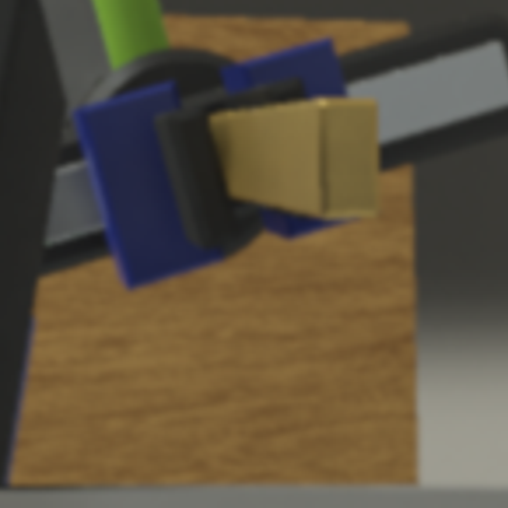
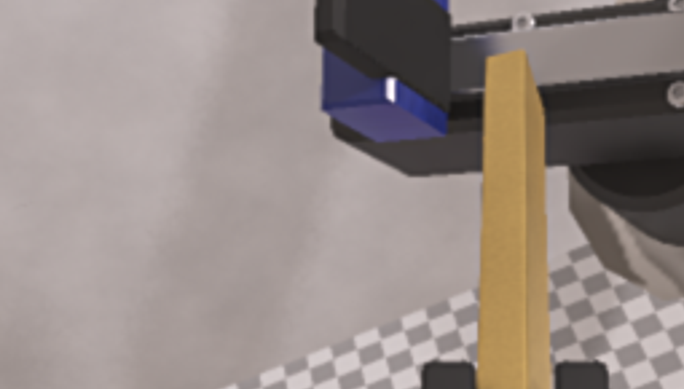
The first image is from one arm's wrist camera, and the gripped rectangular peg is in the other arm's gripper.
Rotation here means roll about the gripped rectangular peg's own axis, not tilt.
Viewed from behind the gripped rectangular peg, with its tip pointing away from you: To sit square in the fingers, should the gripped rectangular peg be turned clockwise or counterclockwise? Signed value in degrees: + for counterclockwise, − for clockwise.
-15.2

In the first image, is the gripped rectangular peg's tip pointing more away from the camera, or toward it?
toward

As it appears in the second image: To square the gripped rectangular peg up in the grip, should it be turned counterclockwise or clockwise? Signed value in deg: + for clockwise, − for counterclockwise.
15.2

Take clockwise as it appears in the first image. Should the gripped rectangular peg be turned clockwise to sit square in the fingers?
no
